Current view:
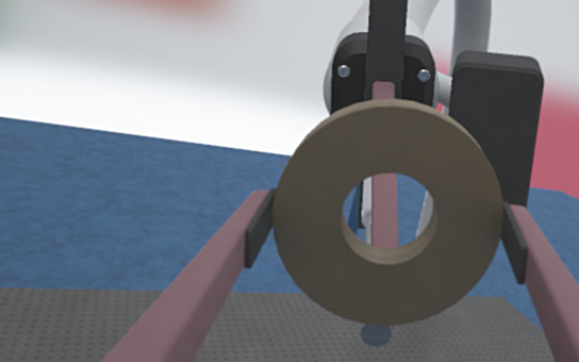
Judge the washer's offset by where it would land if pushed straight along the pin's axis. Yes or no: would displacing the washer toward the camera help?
No
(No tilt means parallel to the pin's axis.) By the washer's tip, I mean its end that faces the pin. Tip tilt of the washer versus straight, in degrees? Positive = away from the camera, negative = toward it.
+7°
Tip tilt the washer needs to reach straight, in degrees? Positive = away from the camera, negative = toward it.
-7°
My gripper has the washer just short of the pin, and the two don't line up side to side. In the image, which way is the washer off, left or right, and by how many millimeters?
Right, 2 mm
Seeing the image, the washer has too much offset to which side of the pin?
The right
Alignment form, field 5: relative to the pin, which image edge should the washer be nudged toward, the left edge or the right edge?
Left edge
